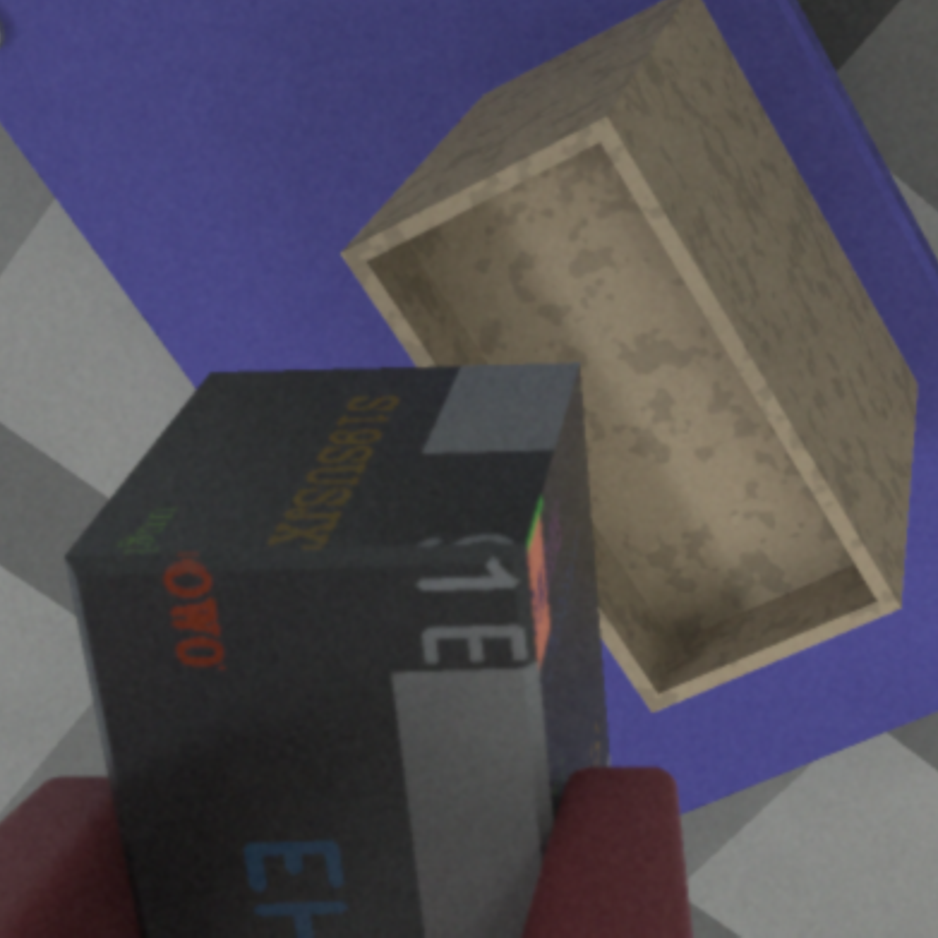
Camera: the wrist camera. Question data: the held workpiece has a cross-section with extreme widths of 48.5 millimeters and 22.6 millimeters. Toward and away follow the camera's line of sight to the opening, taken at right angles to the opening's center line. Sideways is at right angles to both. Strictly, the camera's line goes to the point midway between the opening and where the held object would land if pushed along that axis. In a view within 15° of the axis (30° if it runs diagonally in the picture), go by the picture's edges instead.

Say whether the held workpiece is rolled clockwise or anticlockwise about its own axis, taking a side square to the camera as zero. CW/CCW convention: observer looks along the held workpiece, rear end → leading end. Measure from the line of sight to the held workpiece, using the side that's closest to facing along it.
Anticlockwise
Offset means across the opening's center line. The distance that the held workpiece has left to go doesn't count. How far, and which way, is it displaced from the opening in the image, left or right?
6 mm left
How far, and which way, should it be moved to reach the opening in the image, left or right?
6 mm right
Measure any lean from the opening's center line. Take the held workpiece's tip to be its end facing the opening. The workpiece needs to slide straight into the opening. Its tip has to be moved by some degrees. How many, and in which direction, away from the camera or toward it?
5 degrees, toward the camera.
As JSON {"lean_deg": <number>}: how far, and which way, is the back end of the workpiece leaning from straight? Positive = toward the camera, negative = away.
{"lean_deg": 5}
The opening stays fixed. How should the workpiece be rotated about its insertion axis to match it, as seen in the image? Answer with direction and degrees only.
counterclockwise 27 degrees
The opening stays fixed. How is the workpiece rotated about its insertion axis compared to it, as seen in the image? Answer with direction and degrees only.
clockwise 27 degrees
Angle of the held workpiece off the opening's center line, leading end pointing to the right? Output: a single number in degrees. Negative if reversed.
-4
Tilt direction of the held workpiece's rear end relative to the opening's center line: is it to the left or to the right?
Right
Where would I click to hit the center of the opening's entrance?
x=631, y=437
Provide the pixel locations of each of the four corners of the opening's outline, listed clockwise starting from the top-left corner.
x=366, y=261, x=600, y=141, x=877, y=601, x=658, y=694
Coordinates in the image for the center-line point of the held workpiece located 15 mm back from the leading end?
x=391, y=836
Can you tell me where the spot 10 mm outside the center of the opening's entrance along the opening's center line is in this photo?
x=610, y=490
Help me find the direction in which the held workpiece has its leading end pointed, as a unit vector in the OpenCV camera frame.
[-0.05, -0.37, 0.93]
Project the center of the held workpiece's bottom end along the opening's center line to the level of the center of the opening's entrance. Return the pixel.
x=572, y=410
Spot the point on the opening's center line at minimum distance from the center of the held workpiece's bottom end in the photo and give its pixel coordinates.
x=516, y=732
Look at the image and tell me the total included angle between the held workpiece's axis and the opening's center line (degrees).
6
